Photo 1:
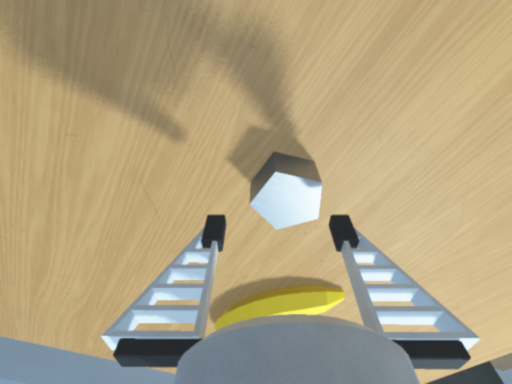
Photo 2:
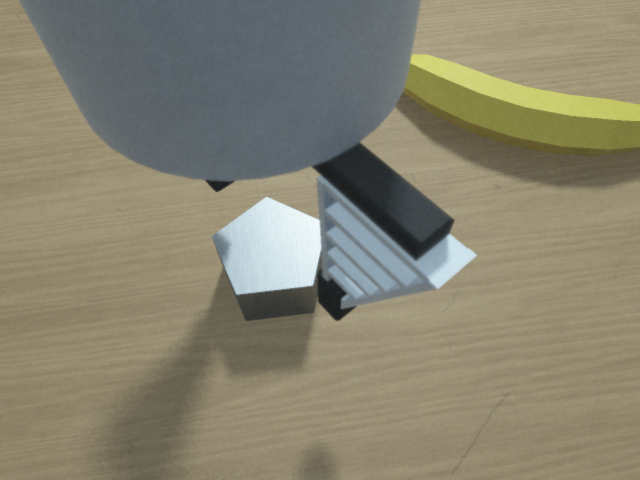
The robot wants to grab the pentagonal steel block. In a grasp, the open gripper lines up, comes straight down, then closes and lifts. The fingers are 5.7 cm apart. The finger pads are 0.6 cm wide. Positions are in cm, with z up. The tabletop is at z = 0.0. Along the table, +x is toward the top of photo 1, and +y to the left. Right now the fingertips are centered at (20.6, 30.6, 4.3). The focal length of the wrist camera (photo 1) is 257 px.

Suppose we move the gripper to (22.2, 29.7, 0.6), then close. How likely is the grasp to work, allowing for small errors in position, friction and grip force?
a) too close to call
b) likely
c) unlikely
a

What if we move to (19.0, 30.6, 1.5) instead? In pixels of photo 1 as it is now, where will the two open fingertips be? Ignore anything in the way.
(232, 208) and (316, 208)

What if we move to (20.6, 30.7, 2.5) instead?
(228, 200) and (321, 200)
